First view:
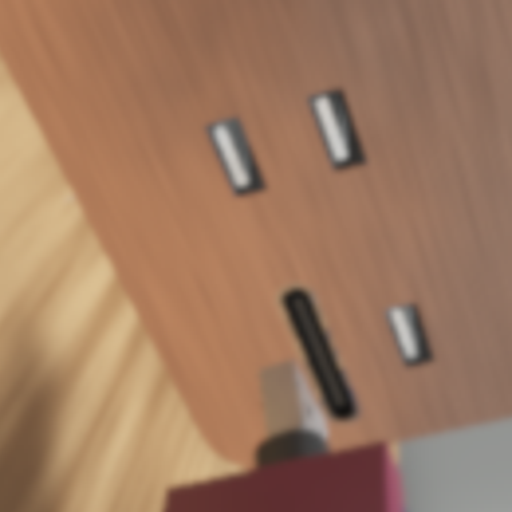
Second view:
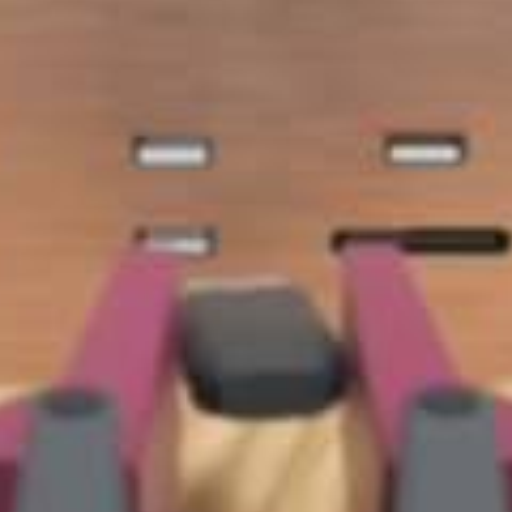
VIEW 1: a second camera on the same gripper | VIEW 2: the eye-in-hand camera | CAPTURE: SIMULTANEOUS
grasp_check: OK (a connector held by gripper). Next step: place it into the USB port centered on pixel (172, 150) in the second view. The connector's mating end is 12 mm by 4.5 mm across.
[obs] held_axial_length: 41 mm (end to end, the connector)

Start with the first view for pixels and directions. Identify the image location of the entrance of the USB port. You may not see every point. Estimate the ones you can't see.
[337, 131]
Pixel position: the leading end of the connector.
[291, 394]
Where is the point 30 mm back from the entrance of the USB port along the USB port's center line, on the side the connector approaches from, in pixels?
[338, 262]
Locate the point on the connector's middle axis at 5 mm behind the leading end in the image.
[296, 426]
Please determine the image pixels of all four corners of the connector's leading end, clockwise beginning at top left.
[257, 368], [294, 356], [324, 420], [289, 431]
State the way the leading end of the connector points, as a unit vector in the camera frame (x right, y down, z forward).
[-0.13, -0.68, 0.72]
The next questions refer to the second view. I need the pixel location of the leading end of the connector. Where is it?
[235, 295]
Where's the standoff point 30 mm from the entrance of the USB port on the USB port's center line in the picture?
[158, 206]
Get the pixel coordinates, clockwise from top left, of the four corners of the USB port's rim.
[130, 134], [213, 133], [213, 166], [131, 166]
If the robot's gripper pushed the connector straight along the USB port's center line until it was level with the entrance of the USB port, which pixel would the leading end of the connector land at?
[239, 207]
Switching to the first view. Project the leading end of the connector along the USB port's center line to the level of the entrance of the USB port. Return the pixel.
[298, 206]
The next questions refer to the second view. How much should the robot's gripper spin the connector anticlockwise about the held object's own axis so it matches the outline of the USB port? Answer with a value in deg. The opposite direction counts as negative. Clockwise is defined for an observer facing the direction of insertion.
0.0
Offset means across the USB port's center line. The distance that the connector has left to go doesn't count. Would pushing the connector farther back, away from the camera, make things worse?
Yes
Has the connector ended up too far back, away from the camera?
Yes
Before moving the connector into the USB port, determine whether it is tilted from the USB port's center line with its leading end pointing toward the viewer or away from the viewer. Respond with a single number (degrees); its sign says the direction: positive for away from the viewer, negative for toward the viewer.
+7.1
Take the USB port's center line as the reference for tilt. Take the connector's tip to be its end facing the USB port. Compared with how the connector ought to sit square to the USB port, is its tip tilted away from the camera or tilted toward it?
Away from the camera
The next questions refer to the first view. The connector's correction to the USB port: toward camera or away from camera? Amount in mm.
Toward camera, 12 mm.
